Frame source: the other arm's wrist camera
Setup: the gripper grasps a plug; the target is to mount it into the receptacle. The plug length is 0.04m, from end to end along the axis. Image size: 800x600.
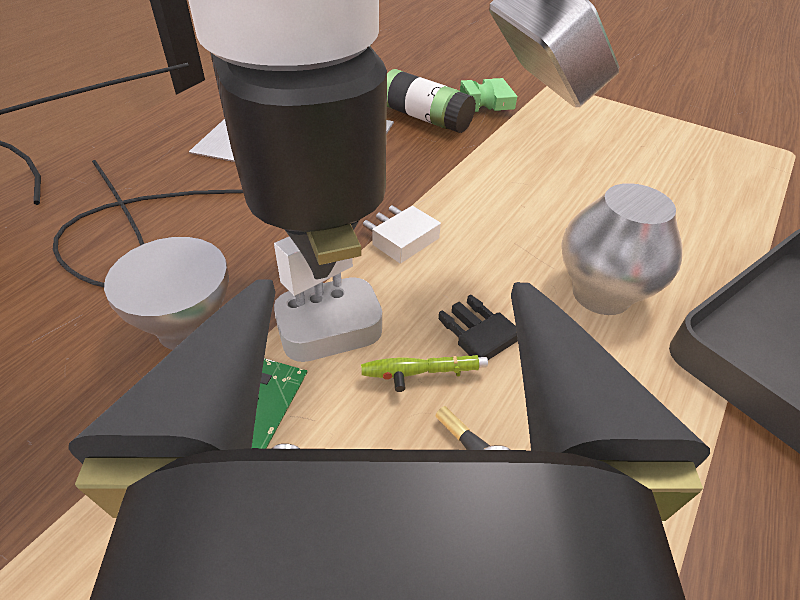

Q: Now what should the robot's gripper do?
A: Roll the plug 20 degrees clockwise, as seen from its top. Move the plug 2.1 mm left. Then guide it straight in.
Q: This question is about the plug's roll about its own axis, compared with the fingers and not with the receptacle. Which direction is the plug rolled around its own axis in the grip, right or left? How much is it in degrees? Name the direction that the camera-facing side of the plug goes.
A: right, 20 degrees
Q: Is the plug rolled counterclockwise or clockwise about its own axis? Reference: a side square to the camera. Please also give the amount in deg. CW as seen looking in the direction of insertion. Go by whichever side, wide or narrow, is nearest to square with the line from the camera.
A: counterclockwise, 30 degrees
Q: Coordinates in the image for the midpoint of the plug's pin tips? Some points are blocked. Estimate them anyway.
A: (319, 293)
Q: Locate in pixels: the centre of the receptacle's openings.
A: (315, 297)
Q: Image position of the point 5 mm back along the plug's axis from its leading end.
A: (318, 286)
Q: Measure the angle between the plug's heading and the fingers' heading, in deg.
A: 2 degrees
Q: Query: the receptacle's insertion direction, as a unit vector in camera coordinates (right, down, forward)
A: [-0.03, 0.70, 0.72]
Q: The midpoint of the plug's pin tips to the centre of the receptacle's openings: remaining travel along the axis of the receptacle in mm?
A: 2.7 mm
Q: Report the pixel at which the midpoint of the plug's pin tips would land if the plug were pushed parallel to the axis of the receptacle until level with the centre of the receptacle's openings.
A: (319, 296)
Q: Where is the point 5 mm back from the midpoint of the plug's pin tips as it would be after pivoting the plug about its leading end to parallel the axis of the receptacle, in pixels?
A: (318, 286)
